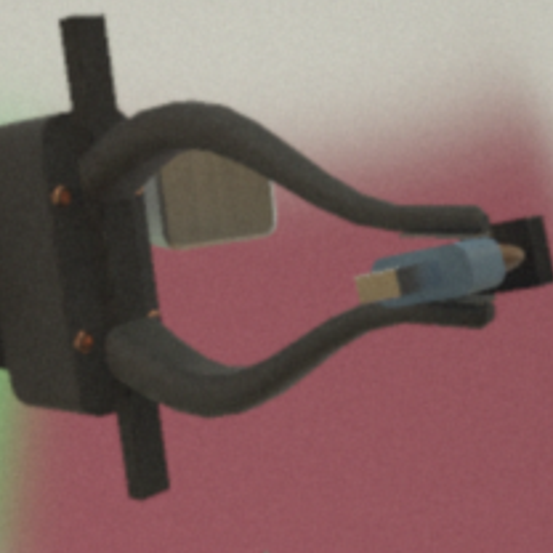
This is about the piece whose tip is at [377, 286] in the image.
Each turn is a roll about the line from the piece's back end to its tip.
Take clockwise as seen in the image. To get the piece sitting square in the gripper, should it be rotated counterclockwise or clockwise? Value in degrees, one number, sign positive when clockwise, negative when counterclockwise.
11

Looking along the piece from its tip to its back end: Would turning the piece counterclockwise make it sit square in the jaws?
no
